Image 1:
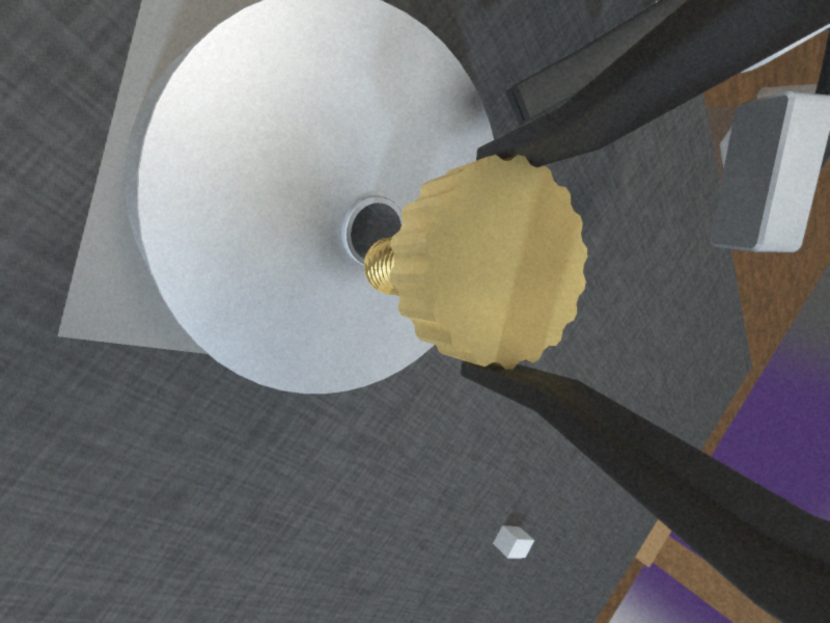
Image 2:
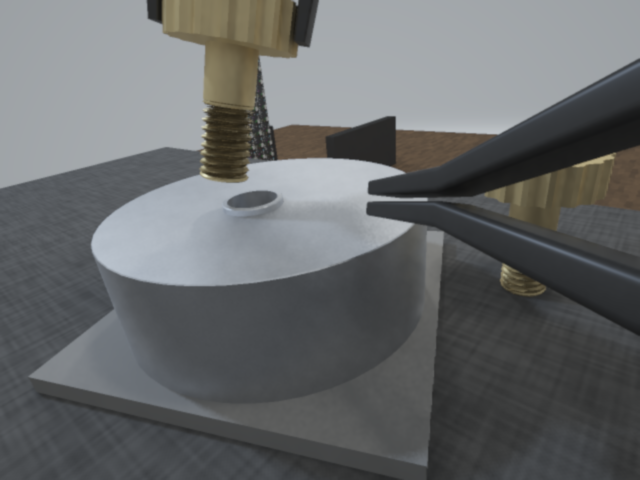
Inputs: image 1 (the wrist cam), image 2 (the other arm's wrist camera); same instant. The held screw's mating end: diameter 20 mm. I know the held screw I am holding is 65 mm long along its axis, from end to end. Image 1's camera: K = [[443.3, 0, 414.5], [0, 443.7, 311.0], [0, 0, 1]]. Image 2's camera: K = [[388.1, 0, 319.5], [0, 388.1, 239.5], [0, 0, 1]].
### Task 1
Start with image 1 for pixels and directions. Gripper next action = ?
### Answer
Swing the held screw's tail end 11° toward the bottom of the picture and 10° to the far side, pivoting on its leading end. Shift the held screw 10 mm toward the top of the picture and 3 mm to the near side. Then slide it straight in.
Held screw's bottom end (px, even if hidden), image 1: [388, 266]
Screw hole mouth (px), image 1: [377, 232]
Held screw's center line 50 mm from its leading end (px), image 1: [475, 264]
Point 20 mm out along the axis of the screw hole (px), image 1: [408, 243]
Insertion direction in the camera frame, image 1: [-0.57, -0.31, 0.76]
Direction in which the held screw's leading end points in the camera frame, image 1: [-0.49, -0.08, 0.87]
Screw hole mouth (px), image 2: [252, 198]
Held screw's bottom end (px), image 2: [224, 177]
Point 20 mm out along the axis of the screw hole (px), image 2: [243, 151]
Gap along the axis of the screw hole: 10 mm
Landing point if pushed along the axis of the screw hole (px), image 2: [229, 200]
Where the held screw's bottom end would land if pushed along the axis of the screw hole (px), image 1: [374, 260]
